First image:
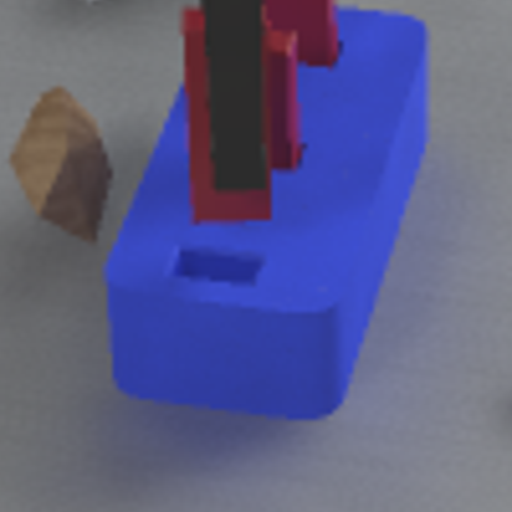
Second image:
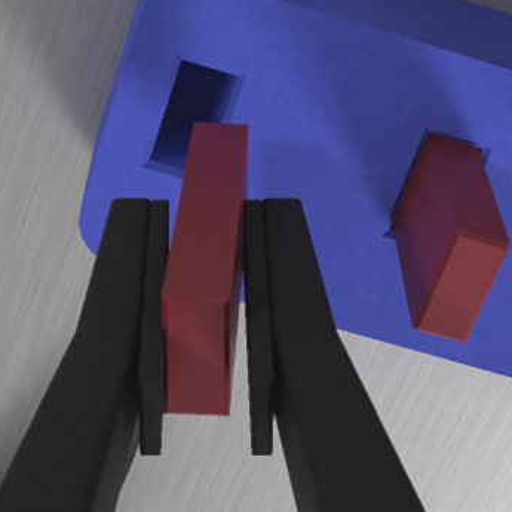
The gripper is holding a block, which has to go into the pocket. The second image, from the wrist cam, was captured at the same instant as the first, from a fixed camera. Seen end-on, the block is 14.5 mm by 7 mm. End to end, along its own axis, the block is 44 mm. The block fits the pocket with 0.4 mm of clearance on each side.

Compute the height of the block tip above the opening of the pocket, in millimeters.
9 mm
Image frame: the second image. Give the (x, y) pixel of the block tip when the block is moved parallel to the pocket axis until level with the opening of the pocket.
(222, 144)
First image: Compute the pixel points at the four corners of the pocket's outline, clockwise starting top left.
(180, 246), (261, 256), (251, 282), (169, 271)
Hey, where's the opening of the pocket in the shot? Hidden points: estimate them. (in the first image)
(215, 264)
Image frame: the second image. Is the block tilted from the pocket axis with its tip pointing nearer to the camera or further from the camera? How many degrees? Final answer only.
Nearer, 0.4°
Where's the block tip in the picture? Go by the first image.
(231, 211)
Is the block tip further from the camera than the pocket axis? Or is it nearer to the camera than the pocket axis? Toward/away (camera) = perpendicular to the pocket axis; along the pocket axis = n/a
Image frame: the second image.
Further
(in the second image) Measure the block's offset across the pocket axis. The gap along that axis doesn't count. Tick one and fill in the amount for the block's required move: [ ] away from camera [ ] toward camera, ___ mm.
Toward camera, 3 mm
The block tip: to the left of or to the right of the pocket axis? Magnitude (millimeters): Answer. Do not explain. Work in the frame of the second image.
Right, 4 mm
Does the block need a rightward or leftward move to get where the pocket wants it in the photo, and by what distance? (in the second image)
Leftward, 4 mm
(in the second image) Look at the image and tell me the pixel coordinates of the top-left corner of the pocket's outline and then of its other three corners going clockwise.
(181, 61), (237, 78), (203, 178), (148, 162)
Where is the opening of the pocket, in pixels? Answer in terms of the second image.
(192, 121)
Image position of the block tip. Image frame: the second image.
(221, 172)
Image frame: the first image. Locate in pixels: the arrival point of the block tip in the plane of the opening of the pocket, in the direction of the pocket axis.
(232, 249)
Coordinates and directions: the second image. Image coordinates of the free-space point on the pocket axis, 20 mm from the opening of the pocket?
(187, 187)
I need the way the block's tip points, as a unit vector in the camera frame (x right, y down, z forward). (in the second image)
[0.07, -0.44, 0.89]
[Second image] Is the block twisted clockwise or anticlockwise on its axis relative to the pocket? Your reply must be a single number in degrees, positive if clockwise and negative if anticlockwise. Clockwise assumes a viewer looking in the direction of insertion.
-17.2
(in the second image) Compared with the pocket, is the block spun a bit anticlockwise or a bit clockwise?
anticlockwise
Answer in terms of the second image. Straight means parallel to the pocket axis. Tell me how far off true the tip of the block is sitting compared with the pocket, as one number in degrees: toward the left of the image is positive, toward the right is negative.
-2.5°
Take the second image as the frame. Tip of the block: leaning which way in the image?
Right
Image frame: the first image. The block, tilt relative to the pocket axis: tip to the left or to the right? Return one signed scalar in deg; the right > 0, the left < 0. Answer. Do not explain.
-0.3
